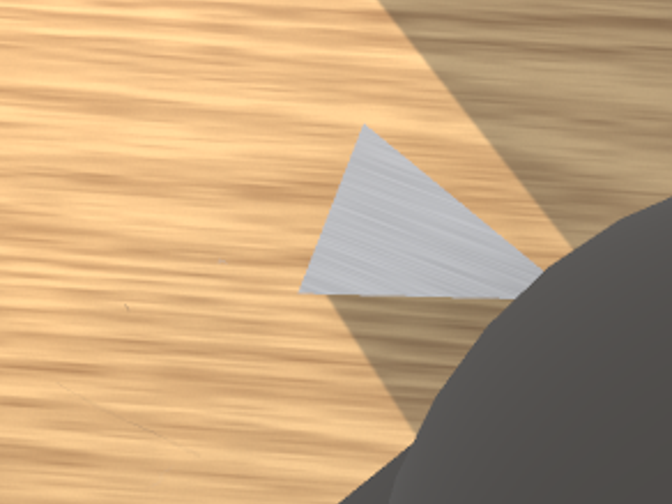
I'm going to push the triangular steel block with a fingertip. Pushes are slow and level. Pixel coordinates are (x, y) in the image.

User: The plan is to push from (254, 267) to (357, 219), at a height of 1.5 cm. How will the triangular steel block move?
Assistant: It slides, and turns clockwise by about 15° (seen from above).
